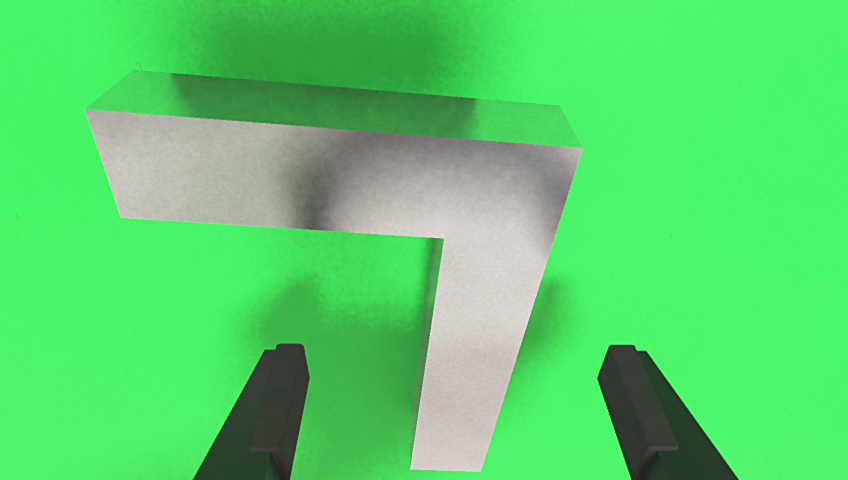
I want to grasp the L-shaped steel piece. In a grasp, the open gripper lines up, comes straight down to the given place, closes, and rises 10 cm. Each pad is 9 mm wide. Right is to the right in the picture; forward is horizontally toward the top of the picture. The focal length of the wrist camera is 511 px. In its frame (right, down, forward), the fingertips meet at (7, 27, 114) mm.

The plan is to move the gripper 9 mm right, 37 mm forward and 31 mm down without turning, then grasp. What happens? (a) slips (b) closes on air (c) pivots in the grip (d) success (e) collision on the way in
e
